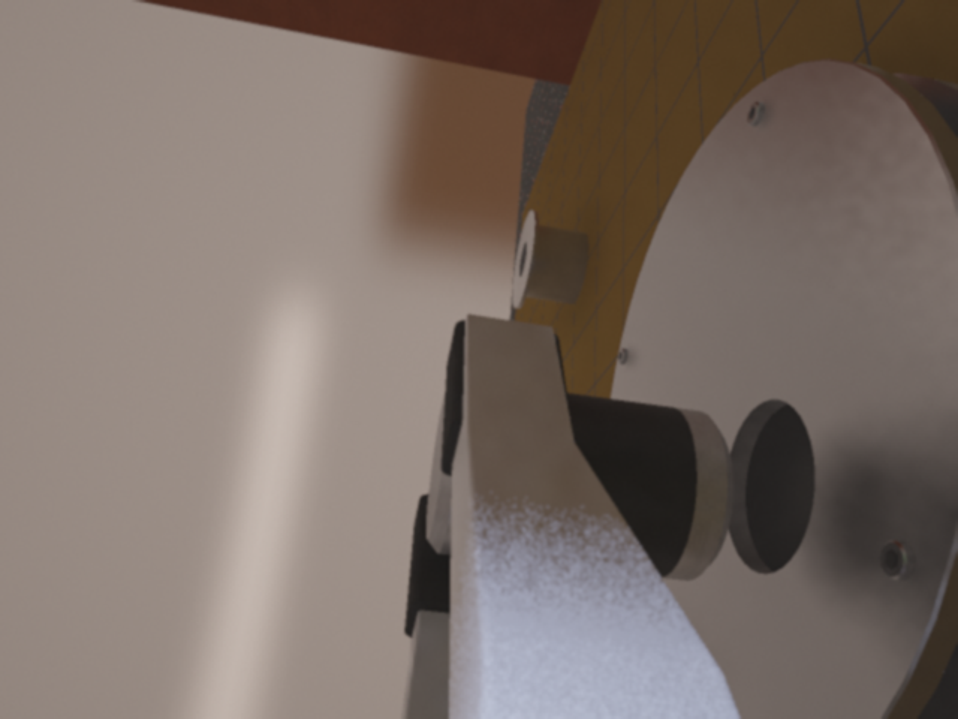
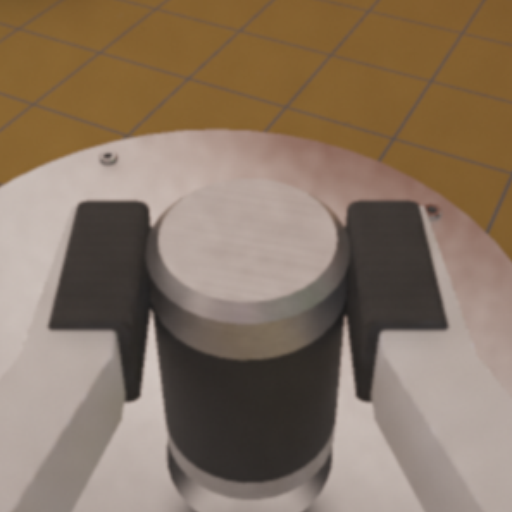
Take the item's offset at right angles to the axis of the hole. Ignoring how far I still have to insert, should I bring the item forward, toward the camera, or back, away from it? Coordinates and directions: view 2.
I should bring it back.
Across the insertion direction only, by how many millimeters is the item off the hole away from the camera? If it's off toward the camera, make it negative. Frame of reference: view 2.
-5.1 mm
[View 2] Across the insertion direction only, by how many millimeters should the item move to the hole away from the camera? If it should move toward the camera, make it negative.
+5.1 mm
